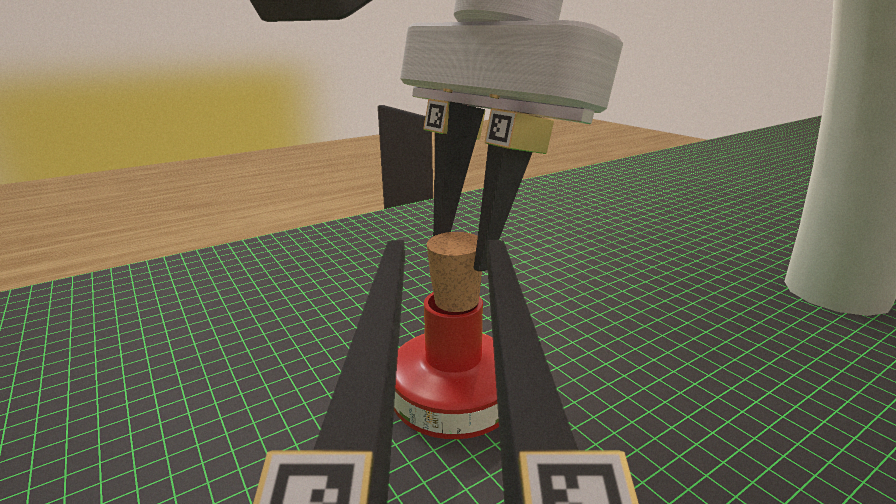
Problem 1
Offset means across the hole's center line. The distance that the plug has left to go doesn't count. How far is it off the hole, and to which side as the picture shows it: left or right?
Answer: 2.1 mm to the right
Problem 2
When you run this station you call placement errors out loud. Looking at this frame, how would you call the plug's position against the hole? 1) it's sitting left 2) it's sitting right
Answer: 2
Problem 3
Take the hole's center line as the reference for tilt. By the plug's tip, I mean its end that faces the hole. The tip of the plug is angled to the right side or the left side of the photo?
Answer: It is angled to the right side.
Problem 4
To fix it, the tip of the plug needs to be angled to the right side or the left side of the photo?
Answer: It needs to be angled to the left side.
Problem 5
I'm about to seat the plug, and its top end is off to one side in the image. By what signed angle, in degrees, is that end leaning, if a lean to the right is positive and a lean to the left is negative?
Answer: -2°
